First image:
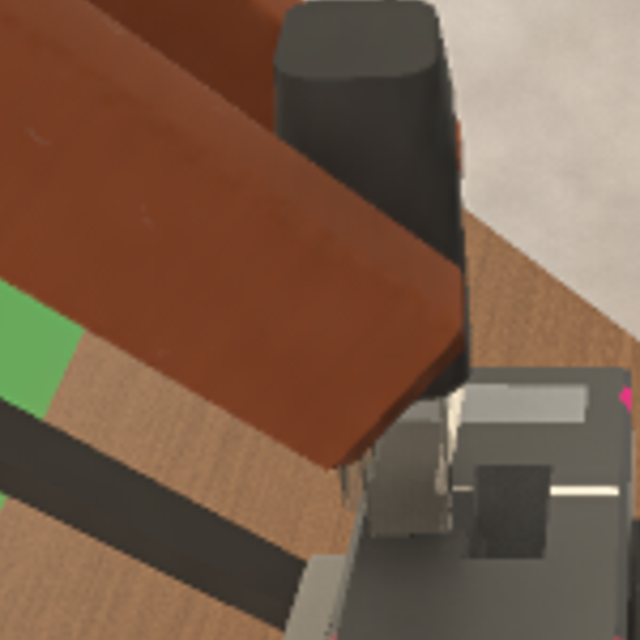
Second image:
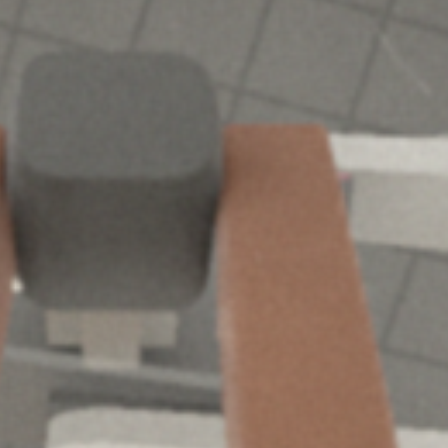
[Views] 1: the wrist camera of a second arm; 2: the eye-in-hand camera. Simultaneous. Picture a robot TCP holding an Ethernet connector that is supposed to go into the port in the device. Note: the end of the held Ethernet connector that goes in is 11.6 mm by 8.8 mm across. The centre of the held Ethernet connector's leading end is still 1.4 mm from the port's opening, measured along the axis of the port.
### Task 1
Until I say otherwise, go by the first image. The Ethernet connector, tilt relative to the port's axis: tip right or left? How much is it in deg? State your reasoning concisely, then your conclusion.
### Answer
Tip at (412, 491)
30 mm back along its center line: (375, 173)
If it were straight, that would be at (366, 182)
The difference has a component of 9.0 px right
At about 14.18 px/mm, that's 9.0 / 14.18 = 0.6 mm
Its tail end leans asin(0.6 / 30) = 1° that way, so its tip points left
=> Left, 1°
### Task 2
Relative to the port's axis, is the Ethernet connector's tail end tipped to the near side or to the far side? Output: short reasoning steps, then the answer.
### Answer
If it were straight, the Ethernet connector would be seen about 48° from end-on
It's seen about 51° from end-on
Its tail end leans 51 - 48 = 3° to the far side, so its tip points to the near side
=> Far side
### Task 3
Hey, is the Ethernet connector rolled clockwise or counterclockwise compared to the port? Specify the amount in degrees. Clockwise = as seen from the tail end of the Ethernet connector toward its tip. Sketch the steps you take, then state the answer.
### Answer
Across its tip, its midline runs from (360, 495) to (464, 488)
Matched to the port, that would run from (361, 491) to (463, 492)
So it's rolled about 7° counterclockwise
=> Counterclockwise, 7°
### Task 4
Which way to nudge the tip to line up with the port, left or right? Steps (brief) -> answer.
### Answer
Tip at (412, 491), port at (508, 509)
Gap along the axis ≈ 1.4 mm
Pushed straight in, it lands at (414, 503)
Its miss has a component of 92.8 px left
Scale that way ≈ 11.65 px/mm
Offset = 92.8 / 11.65 = 8.0 mm
=> Right
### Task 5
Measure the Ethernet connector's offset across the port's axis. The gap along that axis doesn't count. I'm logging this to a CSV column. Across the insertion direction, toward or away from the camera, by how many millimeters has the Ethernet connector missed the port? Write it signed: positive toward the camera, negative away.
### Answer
-2.2
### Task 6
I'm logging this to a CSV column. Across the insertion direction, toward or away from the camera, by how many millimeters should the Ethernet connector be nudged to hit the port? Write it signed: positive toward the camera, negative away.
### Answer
2.2
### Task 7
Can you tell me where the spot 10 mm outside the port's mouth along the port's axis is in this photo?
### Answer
(500, 420)
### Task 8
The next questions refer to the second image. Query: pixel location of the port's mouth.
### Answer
(129, 239)
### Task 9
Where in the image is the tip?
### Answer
(111, 313)
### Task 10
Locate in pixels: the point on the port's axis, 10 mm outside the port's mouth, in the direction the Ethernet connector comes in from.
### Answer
(136, 196)
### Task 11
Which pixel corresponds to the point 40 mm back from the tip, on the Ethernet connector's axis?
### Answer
(115, 114)
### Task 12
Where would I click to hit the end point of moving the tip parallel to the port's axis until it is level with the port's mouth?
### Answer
(111, 318)
